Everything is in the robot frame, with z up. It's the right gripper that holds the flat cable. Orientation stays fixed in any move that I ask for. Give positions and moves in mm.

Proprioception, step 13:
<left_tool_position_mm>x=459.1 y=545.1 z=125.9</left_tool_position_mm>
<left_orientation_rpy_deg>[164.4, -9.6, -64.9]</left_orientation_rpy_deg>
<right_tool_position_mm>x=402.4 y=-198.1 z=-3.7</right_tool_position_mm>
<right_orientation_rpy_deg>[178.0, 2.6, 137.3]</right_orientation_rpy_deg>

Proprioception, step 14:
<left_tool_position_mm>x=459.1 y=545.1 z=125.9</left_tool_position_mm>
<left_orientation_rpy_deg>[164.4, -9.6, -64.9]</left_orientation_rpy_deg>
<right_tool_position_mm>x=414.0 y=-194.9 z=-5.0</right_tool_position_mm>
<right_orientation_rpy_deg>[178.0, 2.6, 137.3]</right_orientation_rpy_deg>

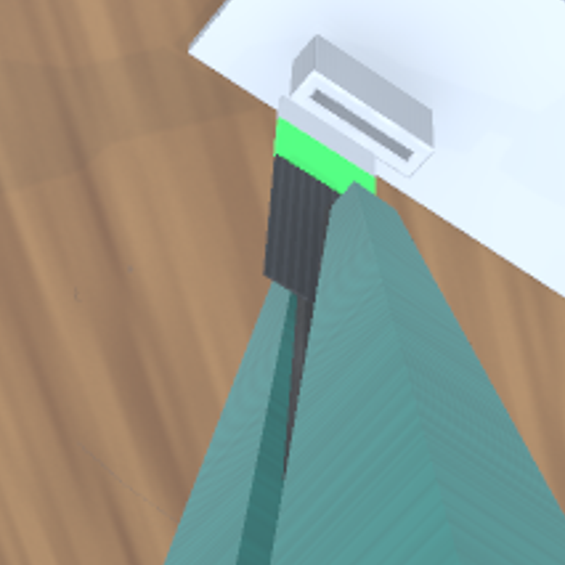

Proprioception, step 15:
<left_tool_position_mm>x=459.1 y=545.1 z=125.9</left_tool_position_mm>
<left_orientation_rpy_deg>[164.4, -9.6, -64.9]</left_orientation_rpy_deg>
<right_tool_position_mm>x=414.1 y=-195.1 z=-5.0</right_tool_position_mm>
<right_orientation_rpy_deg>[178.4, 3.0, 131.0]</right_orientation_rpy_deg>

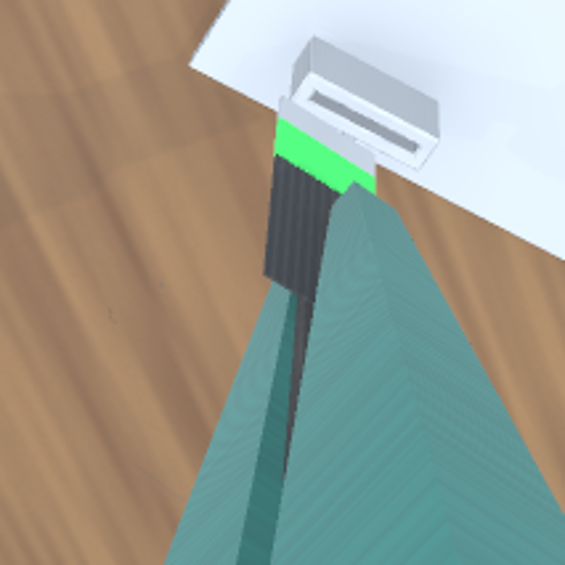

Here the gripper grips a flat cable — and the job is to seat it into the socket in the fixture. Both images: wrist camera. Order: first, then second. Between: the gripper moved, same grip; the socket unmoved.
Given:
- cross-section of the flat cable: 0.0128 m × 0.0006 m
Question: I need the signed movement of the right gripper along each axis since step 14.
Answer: x=0.1 y=-0.2 z=0.0
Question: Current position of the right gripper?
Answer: x=414.1 y=-195.1 z=-5.0
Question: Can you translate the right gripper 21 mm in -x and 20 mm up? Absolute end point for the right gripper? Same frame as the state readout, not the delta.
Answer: x=393.1 y=-195.1 z=15.0
